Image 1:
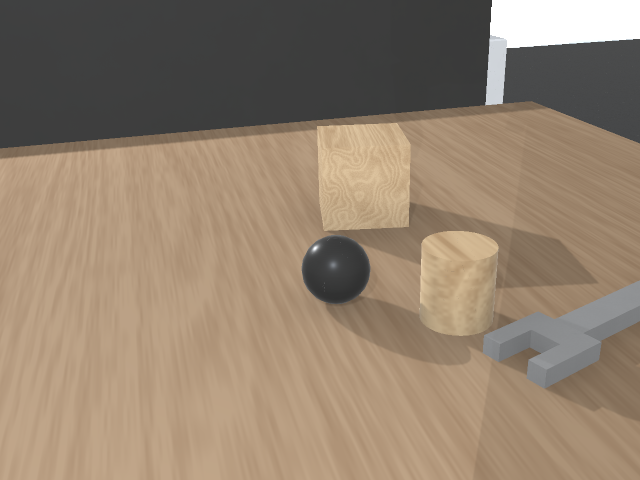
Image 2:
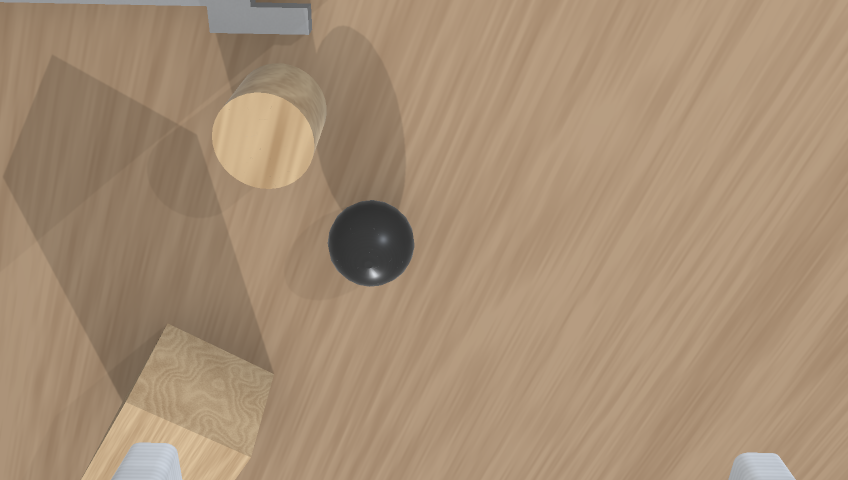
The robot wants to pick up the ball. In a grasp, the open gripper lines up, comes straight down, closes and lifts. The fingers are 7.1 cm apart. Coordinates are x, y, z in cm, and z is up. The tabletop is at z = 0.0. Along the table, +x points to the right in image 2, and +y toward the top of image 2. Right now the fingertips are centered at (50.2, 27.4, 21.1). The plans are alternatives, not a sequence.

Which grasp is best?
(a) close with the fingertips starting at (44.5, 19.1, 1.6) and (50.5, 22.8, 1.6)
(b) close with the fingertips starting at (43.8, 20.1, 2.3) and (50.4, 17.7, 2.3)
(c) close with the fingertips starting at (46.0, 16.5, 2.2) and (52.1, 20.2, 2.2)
(a)
